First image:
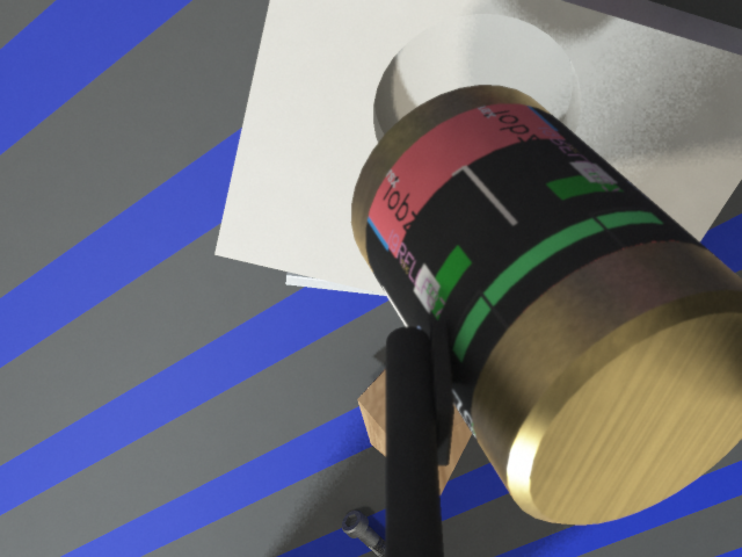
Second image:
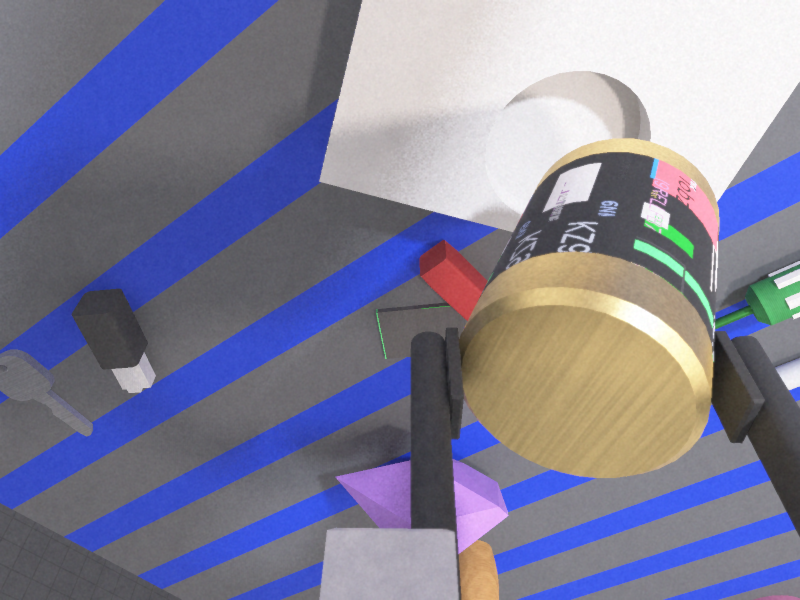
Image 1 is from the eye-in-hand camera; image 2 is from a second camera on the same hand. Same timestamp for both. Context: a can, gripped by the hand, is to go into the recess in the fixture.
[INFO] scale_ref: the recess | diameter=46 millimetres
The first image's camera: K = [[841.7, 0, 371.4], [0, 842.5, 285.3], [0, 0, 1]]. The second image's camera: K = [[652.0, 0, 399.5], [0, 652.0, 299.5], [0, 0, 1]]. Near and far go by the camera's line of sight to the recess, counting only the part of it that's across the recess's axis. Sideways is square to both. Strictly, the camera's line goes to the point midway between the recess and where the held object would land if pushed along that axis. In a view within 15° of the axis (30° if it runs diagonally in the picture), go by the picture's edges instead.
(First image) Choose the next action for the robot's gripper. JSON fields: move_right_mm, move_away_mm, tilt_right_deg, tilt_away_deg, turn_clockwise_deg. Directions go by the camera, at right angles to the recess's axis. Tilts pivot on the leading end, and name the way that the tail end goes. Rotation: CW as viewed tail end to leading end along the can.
{"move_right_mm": 6.6, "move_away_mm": 3.2, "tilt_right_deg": -21, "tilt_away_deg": -5, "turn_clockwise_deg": 0}
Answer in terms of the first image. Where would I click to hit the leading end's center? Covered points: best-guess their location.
(454, 187)
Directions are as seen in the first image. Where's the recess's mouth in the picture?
(476, 115)
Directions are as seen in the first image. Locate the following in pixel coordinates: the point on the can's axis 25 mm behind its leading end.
(518, 262)
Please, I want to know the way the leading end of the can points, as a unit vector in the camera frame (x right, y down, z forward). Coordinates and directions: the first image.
[-0.36, -0.59, 0.72]
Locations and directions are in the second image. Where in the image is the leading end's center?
(620, 220)
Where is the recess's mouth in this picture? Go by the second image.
(566, 152)
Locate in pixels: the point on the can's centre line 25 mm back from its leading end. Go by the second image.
(604, 275)
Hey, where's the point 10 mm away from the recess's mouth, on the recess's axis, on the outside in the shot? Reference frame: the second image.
(573, 168)
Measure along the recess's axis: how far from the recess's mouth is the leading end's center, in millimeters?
33 mm
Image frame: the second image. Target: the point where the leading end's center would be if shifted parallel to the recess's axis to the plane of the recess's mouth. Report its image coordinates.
(591, 158)
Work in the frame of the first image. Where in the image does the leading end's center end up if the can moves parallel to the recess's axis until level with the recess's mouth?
(444, 107)
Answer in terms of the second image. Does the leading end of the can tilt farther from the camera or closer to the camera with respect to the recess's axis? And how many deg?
11.9° farther
